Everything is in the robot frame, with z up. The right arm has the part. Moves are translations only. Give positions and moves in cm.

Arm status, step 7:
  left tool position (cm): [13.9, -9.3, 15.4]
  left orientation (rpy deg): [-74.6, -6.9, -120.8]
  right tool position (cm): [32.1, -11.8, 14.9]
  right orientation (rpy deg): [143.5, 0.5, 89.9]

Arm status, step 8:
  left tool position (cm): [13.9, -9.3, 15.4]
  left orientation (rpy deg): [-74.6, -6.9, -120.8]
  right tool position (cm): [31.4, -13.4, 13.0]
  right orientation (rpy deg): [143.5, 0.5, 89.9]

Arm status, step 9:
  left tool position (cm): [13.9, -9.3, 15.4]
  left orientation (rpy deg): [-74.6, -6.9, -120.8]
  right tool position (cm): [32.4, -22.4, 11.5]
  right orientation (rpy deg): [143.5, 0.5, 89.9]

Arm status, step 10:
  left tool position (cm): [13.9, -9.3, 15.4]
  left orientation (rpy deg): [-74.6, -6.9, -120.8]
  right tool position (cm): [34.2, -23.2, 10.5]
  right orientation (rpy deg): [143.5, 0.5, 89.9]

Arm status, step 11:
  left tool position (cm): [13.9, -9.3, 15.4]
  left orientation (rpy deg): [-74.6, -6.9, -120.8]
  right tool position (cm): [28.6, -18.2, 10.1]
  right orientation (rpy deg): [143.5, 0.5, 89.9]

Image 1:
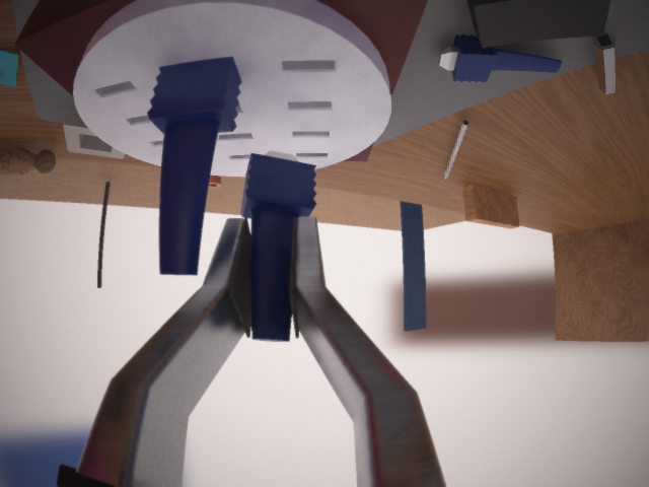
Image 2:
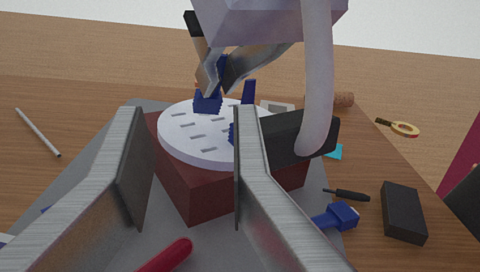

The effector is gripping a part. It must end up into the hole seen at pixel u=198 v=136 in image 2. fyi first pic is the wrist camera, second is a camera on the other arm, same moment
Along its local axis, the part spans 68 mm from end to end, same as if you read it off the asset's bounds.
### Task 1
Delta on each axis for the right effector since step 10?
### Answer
[-5.6, 5.0, -0.4]
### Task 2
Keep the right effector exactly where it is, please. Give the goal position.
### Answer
[28.6, -18.2, 10.1]
